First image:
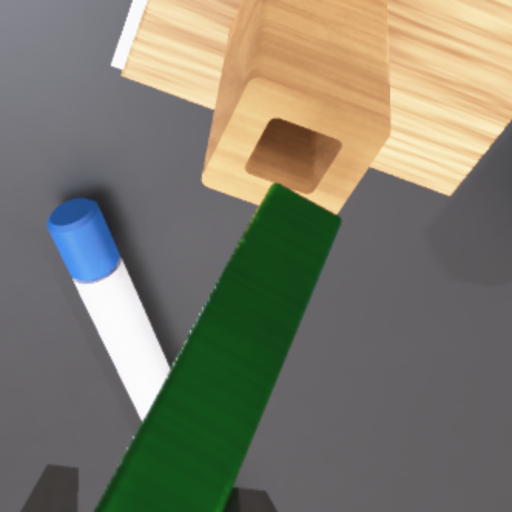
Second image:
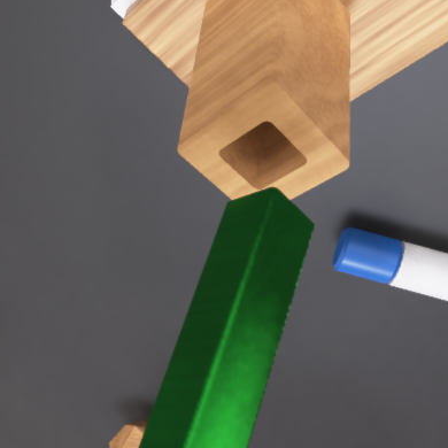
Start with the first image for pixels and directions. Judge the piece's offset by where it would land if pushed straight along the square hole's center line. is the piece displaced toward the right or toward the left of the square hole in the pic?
toward the right
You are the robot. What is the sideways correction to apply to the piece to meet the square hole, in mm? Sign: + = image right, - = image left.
-1 mm
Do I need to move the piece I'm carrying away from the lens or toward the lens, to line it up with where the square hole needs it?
I need to move it toward the lens.
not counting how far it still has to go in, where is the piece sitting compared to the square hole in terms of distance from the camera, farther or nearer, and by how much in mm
farther, 2 mm
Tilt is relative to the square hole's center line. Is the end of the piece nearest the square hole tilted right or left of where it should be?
right
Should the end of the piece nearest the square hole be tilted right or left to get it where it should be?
left
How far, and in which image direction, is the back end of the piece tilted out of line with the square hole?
13° to the left
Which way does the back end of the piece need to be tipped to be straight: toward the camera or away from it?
The back end needs to be tipped away from the camera.
